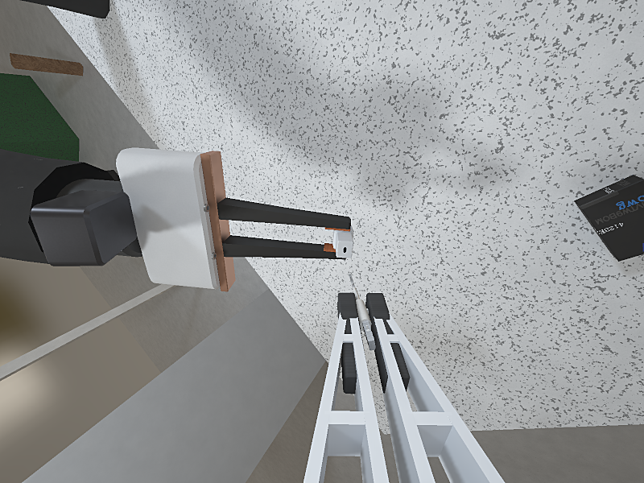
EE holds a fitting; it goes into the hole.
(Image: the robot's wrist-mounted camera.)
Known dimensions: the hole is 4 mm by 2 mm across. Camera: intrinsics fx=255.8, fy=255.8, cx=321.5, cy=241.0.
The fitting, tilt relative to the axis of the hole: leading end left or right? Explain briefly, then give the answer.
Leading end at (350, 276)
30 mm back along its center line: (362, 314)
If it were straight, that would be at (356, 314)
The difference has a component of 5.6 px right
At about 2.28 px/mm, that's 5.6 / 2.28 = 2.5 mm
Its tail end leans asin(2.5 / 30) = 5° that way, so its leading end points left
So: Left

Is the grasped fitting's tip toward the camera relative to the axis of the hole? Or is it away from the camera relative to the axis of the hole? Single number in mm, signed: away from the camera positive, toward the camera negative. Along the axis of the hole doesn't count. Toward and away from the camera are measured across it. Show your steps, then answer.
Leading end at (350, 276), hole at (344, 249)
Gap along the axis ≈ 19.8 mm
Pushed straight in, it lands at (347, 257)
Its miss has a component of 8.3 px away from the camera
Scale that way ≈ 1.43 px/mm
Offset = 8.3 / 1.43 = 5.8 mm
So: 5.8

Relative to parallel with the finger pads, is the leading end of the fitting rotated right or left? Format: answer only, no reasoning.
Left

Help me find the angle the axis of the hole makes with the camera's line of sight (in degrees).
29 degrees

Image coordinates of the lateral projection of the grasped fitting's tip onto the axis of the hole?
(347, 267)
